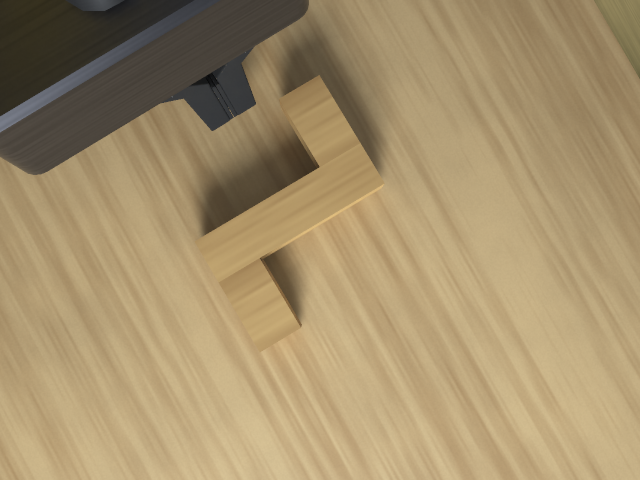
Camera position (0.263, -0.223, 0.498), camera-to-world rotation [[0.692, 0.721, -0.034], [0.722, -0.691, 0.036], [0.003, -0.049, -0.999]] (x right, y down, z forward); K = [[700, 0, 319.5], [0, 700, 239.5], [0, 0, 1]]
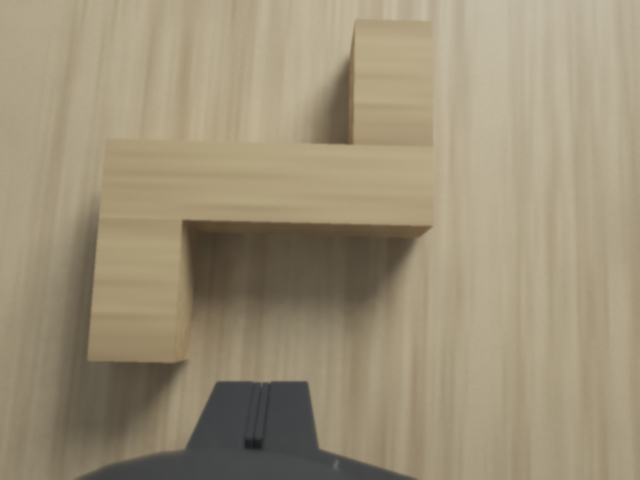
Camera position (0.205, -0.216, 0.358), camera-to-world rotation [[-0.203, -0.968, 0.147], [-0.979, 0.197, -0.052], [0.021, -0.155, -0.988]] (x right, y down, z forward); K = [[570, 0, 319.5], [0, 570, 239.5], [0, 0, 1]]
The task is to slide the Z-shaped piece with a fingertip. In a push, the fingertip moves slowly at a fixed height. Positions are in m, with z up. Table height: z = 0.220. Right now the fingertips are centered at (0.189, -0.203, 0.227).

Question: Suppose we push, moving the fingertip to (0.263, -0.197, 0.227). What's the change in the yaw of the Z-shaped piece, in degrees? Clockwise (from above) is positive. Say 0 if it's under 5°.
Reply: 33
